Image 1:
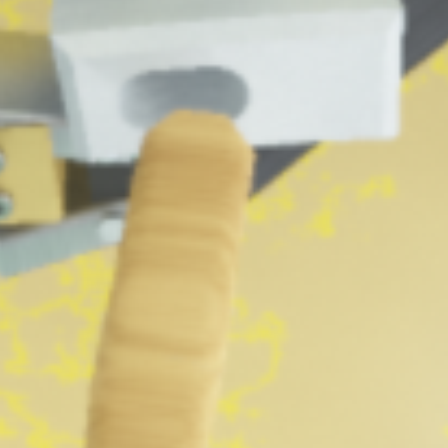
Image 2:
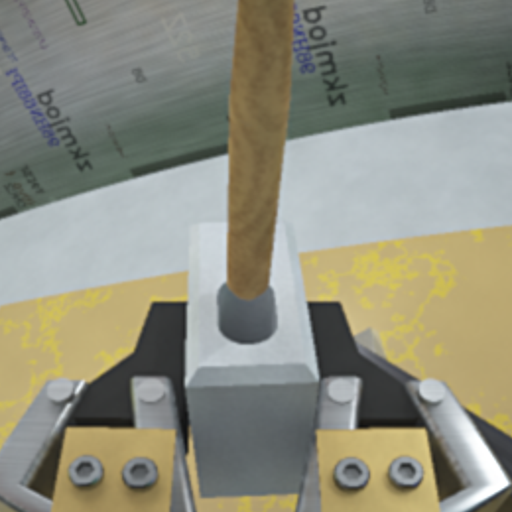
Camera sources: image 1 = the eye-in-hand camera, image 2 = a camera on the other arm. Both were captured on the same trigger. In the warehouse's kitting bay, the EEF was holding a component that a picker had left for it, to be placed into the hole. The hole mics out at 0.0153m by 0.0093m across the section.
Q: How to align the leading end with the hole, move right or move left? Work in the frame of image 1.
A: Left
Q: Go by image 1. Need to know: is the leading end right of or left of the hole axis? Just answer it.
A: Right
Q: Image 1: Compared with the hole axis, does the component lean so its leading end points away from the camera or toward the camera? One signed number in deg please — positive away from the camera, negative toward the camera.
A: -2
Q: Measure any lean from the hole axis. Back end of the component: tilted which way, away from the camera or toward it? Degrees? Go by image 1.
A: Away from the camera, 2°
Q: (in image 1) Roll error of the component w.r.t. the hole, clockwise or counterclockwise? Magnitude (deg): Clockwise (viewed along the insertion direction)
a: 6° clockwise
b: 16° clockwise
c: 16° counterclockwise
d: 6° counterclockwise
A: a
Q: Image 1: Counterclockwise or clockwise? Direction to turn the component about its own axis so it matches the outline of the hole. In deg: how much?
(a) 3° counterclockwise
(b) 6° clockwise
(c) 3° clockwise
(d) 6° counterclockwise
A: d
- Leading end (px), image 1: (201, 124)
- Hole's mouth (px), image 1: (182, 99)
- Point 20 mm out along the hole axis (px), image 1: (192, 225)
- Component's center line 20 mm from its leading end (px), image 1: (177, 260)
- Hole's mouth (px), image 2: (246, 308)
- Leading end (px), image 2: (248, 280)
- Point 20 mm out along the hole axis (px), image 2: (246, 202)
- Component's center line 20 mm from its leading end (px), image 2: (254, 185)
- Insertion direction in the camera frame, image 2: [0.01, 0.66, 0.75]
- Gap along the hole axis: 4.2 mm
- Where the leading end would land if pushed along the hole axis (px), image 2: (248, 300)
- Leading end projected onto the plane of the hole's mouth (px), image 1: (199, 99)
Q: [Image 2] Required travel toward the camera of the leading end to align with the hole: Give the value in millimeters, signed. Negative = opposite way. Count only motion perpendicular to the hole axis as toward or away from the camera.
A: 1.8
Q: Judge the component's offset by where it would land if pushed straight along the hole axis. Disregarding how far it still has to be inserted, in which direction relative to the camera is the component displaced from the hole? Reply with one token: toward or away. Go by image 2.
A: away
